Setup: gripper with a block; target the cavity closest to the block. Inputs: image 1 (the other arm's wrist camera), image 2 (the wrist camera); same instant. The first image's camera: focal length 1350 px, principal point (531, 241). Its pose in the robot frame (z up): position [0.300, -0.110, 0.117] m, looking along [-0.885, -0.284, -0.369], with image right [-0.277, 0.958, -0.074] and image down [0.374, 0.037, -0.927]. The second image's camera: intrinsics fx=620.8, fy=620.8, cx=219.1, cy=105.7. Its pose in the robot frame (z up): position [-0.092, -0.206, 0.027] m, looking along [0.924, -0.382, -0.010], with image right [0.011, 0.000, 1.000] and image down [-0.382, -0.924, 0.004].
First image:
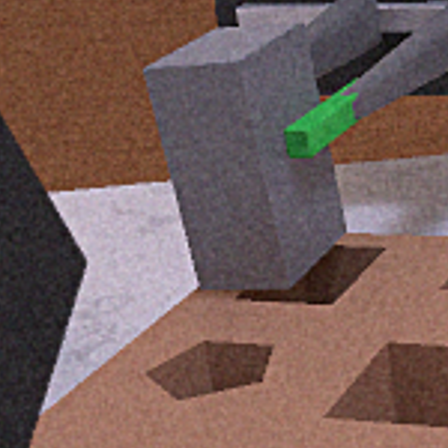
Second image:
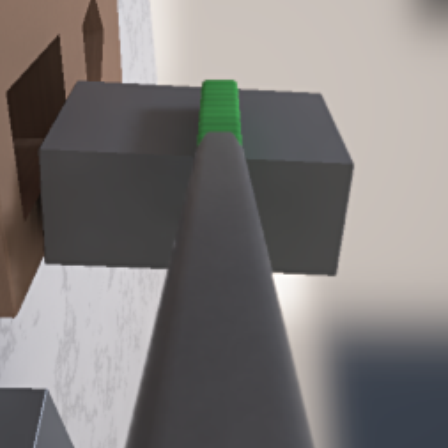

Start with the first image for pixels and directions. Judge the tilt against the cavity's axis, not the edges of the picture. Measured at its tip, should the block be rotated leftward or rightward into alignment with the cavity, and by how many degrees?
Leftward, 4°
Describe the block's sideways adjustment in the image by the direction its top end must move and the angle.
Right, 4°
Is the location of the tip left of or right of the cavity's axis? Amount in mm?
Left, 8.6 mm
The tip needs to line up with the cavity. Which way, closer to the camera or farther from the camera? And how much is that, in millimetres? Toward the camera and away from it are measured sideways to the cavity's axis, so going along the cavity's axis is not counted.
Closer, 5.0 mm
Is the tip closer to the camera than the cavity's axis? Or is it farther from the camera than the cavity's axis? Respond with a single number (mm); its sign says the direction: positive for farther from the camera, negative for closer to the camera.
5.0
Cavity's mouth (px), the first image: (313, 272)
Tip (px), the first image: (276, 260)
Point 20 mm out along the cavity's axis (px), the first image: (302, 196)
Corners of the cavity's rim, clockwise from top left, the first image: (233, 299), (298, 243), (388, 247), (331, 305)
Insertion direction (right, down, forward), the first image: [0.07, 0.93, 0.37]
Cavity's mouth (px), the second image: (43, 119)
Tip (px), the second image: (61, 164)
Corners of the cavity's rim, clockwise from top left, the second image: (59, 33), (70, 138), (24, 222), (5, 92)
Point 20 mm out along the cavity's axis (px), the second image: (142, 119)
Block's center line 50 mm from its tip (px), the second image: (302, 175)
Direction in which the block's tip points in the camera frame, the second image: [-1.00, -0.05, -0.04]
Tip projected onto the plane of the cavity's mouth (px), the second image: (48, 164)
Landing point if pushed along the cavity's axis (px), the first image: (277, 270)
